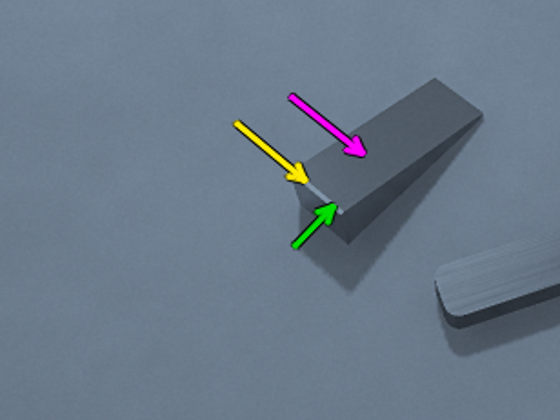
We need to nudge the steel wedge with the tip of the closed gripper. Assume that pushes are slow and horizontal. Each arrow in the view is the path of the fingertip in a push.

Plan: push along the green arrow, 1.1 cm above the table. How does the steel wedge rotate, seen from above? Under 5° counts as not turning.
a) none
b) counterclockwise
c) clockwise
a
